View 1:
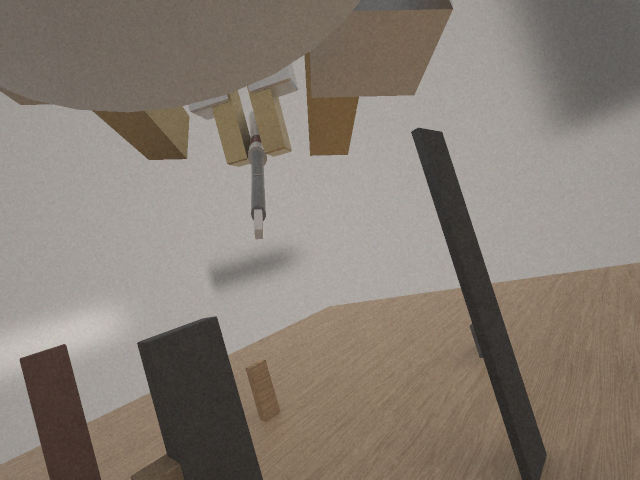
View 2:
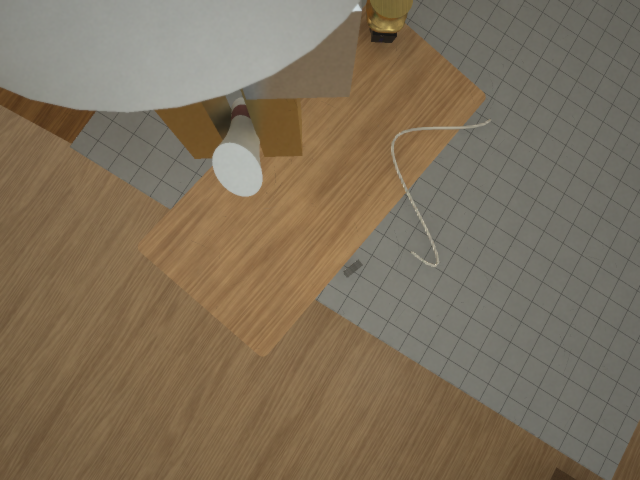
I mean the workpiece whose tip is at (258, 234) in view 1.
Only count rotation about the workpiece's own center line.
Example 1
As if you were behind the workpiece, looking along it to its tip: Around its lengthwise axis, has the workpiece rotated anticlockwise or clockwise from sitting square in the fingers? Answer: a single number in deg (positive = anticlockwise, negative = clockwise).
+20.6
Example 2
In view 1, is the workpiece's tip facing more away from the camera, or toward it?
Toward
